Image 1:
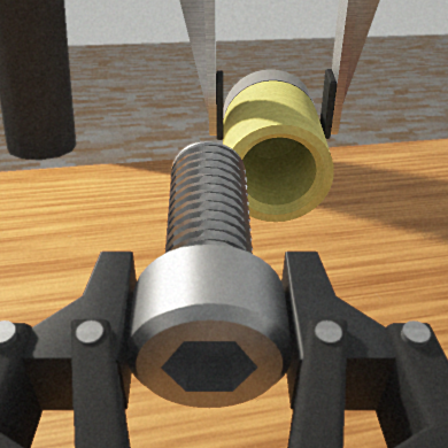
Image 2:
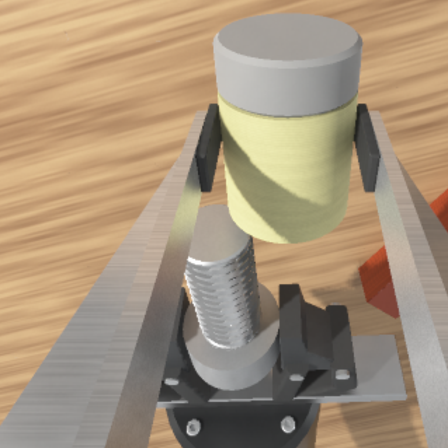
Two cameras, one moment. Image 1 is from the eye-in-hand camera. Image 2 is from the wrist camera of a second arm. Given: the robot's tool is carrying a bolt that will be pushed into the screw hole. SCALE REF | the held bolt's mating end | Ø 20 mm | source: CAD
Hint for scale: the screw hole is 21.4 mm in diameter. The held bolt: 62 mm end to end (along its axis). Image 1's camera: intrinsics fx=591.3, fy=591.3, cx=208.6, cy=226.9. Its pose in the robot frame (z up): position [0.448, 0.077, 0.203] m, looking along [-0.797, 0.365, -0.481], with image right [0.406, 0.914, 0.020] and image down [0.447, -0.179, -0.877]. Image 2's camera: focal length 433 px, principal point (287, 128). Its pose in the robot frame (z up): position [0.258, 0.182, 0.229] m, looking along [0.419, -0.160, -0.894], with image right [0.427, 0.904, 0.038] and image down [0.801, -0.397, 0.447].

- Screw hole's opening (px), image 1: (278, 175)
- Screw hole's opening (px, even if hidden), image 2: (287, 199)
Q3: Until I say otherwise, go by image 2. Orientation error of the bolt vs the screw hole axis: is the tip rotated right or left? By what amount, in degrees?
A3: 2° left
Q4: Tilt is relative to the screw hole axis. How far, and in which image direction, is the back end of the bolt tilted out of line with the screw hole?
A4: 2° to the right
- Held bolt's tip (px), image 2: (213, 231)
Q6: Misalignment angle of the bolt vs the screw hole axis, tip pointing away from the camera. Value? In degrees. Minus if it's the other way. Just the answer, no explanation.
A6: -7
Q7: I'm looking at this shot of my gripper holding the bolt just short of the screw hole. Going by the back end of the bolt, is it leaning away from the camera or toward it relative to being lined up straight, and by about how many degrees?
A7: Away from the camera, 7°
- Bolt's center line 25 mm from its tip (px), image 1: (208, 234)
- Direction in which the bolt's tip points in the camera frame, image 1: [0.00, -0.66, 0.75]
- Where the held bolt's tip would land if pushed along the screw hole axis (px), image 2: (210, 213)
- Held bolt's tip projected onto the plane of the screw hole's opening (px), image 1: (208, 160)
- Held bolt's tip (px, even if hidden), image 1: (208, 171)
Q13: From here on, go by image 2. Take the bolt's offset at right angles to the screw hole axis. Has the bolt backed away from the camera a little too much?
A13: No
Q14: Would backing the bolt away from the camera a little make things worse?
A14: No
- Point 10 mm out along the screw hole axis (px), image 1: (281, 194)
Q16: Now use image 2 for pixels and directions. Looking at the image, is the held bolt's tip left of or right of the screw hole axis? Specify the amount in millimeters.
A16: 19.6 mm left
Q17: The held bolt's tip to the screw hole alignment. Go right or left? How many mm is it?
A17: 19.6 mm right
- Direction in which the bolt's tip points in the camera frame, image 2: [-0.02, -0.78, -0.63]
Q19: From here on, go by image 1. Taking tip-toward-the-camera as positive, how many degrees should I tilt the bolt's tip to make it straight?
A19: -7 degrees
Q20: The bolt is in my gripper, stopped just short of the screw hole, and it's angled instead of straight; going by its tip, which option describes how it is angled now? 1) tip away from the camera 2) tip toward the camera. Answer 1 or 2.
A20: 2
